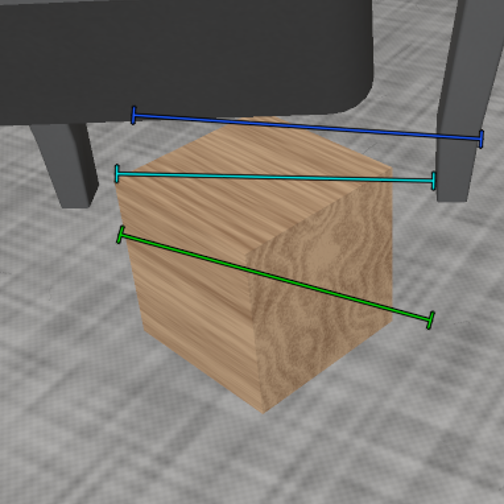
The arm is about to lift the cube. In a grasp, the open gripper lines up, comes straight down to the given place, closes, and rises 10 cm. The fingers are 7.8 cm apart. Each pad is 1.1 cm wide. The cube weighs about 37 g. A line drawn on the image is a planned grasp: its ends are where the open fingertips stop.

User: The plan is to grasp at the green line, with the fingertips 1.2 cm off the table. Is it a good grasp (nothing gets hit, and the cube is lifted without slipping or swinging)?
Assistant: Yes
